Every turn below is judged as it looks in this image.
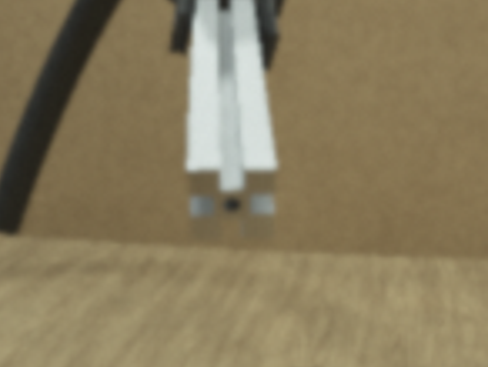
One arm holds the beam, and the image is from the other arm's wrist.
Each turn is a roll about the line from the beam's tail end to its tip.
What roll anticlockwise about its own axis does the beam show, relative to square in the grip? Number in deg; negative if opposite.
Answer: 12.7
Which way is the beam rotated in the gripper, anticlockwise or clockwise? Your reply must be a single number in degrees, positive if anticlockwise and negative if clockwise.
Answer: 12.7
